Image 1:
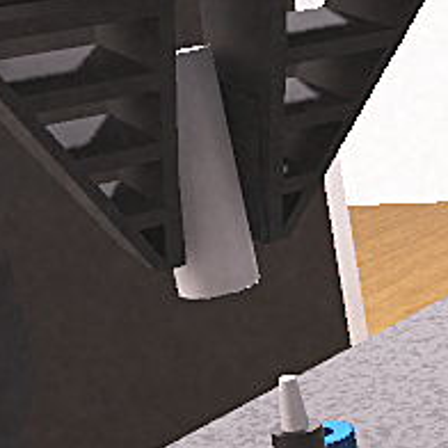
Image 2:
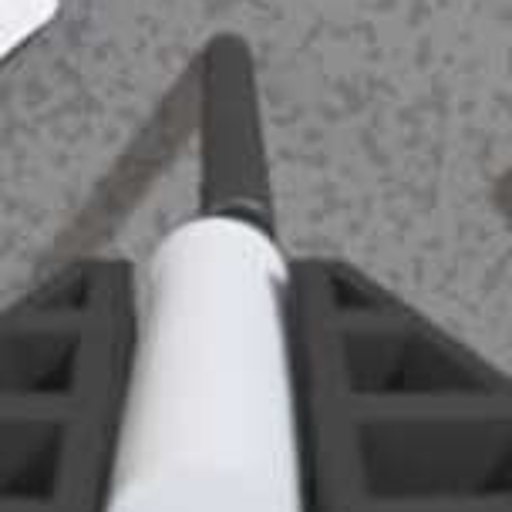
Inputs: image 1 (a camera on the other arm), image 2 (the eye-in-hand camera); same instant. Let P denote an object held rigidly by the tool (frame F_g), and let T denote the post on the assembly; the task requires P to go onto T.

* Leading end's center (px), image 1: x=219, y=286
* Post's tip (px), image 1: x=287, y=377
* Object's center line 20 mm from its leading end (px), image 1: x=195, y=175
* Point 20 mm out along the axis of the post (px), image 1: x=267, y=264
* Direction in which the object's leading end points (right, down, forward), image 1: [0.19, 0.95, 0.25]
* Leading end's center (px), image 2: x=217, y=279
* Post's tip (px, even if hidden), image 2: x=242, y=312
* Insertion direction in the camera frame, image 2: [-0.01, -0.49, 0.87]
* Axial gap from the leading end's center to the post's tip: 15.5 mm
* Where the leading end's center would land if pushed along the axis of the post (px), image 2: x=216, y=218
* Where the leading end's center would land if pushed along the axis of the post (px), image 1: x=235, y=370
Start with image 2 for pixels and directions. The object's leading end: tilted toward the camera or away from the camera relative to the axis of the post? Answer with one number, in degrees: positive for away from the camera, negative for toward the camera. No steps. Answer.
0
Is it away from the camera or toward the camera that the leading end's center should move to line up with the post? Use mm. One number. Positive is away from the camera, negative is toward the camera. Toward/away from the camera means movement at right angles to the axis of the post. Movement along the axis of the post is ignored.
+13.1
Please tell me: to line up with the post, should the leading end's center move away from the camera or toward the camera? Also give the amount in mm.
13.1 mm away
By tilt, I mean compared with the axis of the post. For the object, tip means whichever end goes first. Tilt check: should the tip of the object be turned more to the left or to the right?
left
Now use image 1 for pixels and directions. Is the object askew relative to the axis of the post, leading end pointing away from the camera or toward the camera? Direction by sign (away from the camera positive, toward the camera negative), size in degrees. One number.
+1
